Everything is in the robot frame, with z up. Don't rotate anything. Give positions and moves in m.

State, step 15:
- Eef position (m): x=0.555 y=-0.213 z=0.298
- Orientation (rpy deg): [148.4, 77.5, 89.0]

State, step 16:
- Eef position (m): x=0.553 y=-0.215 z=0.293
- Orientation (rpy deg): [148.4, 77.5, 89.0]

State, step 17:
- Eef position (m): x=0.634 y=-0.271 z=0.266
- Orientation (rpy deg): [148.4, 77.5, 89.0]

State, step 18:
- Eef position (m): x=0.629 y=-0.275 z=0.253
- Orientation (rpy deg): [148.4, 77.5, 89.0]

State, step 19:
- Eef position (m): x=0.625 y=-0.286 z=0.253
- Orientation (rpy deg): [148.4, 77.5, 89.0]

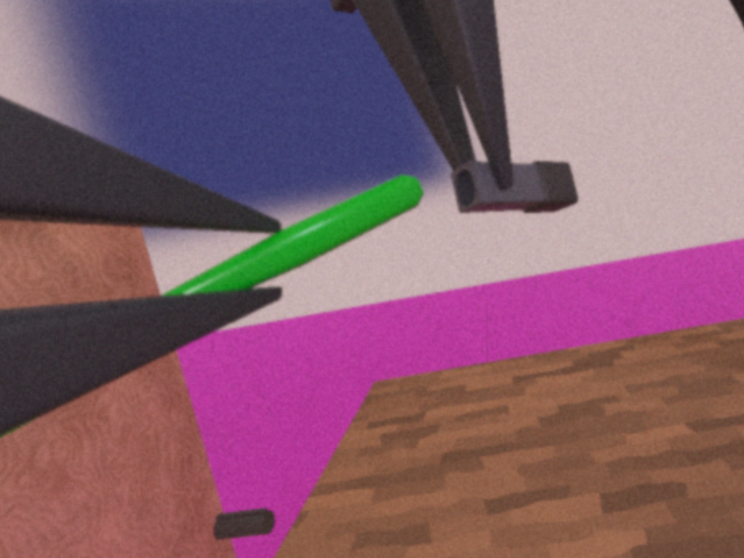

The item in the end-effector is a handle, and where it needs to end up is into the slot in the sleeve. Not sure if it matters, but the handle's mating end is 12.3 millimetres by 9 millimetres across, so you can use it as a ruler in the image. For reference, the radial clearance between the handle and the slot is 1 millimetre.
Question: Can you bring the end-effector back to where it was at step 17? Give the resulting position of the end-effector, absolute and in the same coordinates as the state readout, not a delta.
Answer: x=0.634 y=-0.271 z=0.266

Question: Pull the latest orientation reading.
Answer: [148.4, 77.5, 89.0]

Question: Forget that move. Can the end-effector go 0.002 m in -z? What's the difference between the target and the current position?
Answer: x=0.000 y=0.000 z=-0.002
